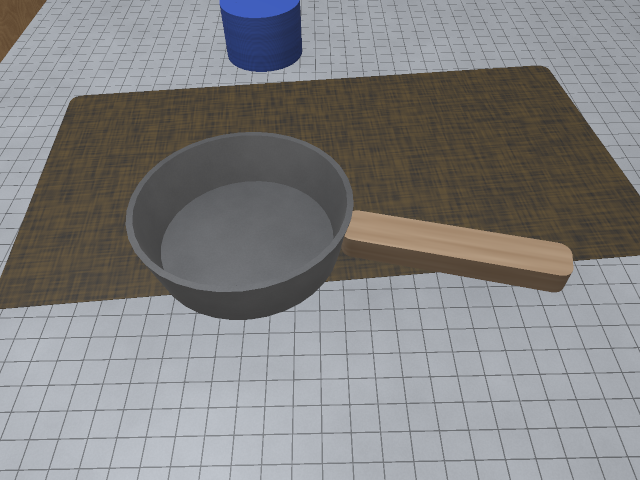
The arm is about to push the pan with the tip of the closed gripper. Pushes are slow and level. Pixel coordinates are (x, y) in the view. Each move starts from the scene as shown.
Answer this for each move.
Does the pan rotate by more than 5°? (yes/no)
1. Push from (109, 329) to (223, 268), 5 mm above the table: no
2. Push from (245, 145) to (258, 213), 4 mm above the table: no
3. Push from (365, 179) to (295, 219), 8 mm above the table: no
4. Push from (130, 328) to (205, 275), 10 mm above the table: no
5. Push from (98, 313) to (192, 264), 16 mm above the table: no
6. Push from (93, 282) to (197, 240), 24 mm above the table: no
